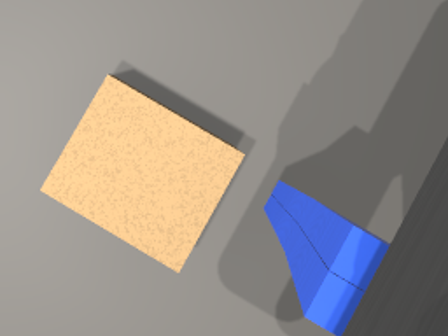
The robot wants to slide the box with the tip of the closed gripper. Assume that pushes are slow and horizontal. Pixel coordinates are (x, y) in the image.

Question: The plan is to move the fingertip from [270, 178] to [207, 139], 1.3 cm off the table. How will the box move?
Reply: It slides, and turns counterclockwise by about 15° (seen from above).
